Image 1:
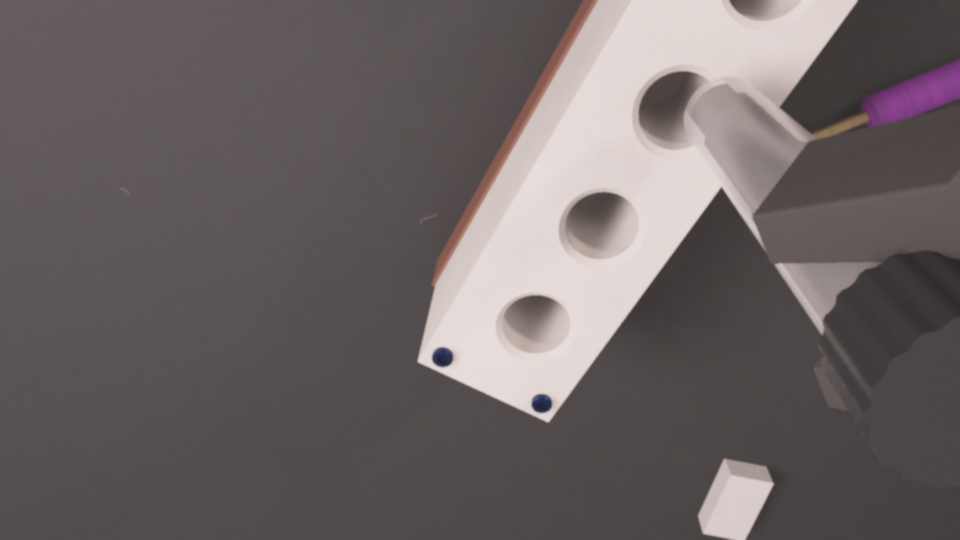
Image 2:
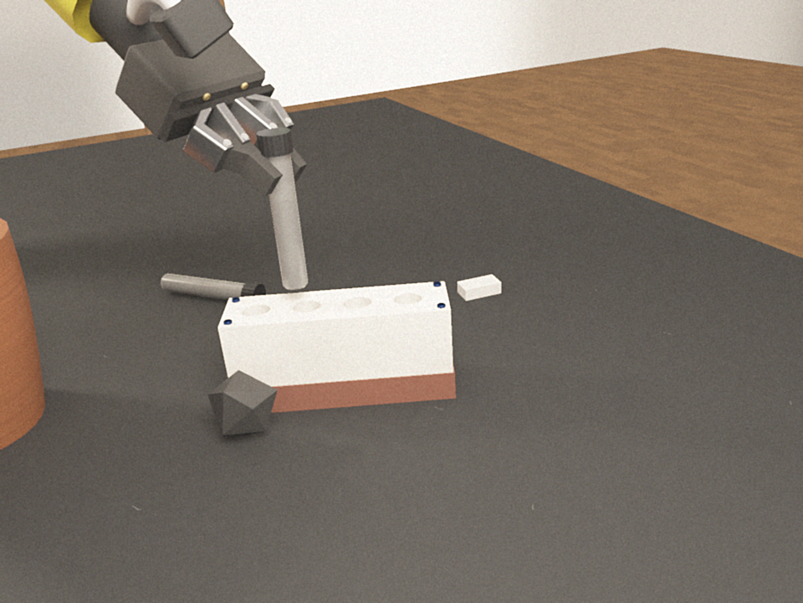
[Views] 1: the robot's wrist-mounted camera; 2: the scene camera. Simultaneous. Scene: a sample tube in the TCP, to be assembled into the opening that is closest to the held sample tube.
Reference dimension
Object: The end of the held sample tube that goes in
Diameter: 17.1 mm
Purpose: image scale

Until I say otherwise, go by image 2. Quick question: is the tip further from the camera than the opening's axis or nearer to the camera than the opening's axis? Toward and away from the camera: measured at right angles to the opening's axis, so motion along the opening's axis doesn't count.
further
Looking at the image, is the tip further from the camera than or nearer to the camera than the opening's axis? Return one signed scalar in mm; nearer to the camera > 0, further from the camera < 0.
-4.8
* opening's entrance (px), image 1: (679, 113)
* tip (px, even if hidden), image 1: (722, 114)
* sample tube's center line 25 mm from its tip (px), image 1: (752, 148)
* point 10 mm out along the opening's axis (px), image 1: (688, 124)
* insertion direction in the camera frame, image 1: [0.05, -0.46, 0.89]
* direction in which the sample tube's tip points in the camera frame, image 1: [0.05, -0.46, 0.89]
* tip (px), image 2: (295, 284)
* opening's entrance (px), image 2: (306, 304)
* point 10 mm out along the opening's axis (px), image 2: (304, 291)
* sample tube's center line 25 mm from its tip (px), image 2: (290, 250)
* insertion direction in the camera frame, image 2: [0.07, 0.89, 0.45]
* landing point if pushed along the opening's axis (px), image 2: (298, 302)
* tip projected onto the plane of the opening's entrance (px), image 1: (708, 99)
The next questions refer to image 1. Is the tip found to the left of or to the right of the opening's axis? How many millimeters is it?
6.3 mm right
